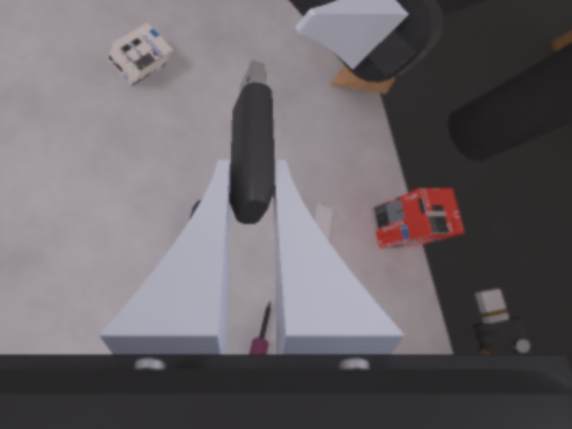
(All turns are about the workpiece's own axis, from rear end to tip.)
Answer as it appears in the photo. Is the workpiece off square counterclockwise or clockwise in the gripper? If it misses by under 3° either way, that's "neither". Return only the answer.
clockwise

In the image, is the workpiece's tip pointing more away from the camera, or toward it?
away
